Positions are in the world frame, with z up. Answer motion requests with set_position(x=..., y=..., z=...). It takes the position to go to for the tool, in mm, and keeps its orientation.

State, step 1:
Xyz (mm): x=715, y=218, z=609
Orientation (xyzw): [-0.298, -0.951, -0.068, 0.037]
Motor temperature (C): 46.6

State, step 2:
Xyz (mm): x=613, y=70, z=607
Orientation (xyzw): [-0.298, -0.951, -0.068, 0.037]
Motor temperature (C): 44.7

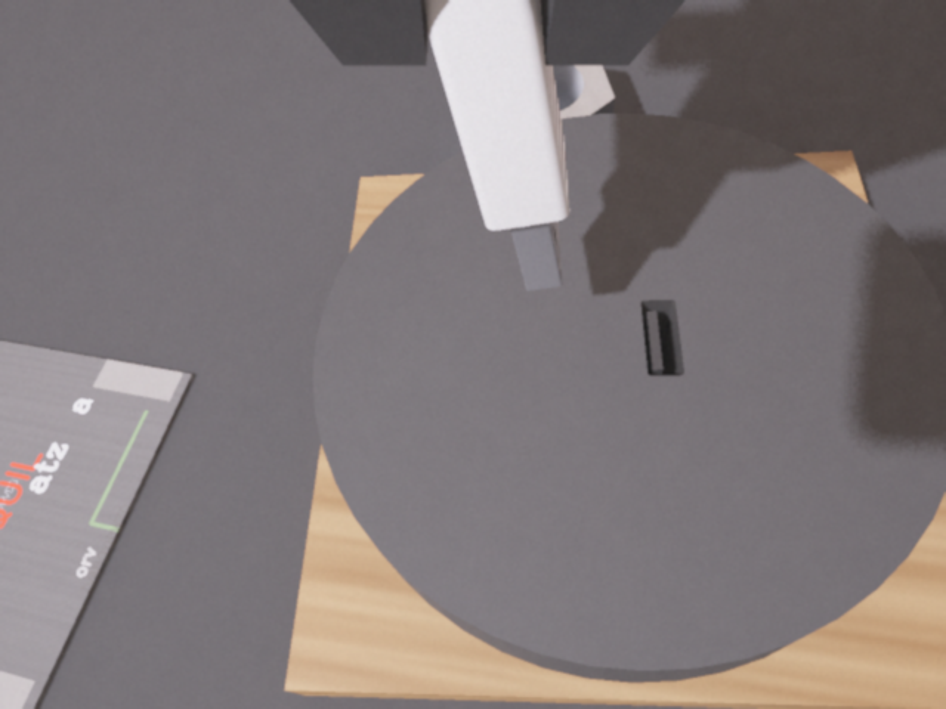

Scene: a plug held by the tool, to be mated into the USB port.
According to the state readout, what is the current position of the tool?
x=613, y=70, z=607
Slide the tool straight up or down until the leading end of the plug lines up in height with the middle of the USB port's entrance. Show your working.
Now at x=613, y=70, z=607
Move by x=0, y=0, z=-14
x: 613 + 0 = 613
y: 70 + 0 = 70
z: 607 - 14 = 593
Final answer: set_position(x=613, y=70, z=593)
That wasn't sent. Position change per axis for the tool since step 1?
x=-102, y=-148, z=-2
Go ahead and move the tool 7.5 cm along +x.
set_position(x=688, y=70, z=607)
